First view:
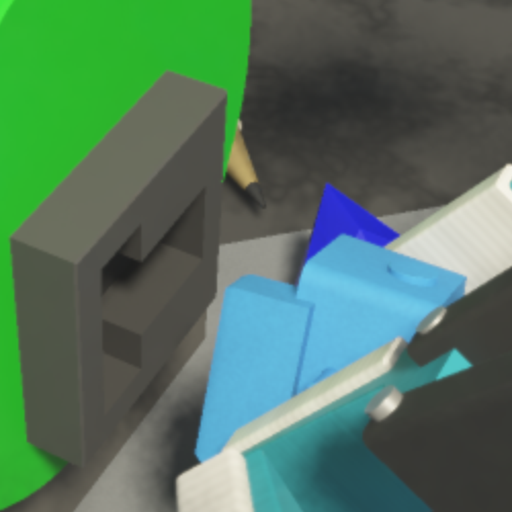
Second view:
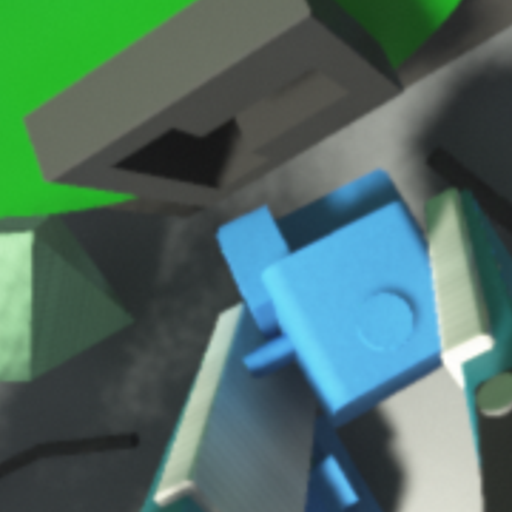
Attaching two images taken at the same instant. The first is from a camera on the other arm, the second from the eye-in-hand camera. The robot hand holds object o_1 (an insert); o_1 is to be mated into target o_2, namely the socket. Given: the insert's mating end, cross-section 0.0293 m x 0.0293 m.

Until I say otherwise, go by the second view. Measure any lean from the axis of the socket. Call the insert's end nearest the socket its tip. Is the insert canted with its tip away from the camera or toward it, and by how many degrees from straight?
Tip away from the camera, 4°
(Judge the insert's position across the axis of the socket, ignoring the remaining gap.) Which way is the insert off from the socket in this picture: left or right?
right
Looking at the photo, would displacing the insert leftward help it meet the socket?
Yes
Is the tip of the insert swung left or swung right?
It's swung left.
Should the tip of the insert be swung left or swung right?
It should be swung right.
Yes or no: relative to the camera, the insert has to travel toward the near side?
Yes
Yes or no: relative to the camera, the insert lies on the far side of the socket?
Yes
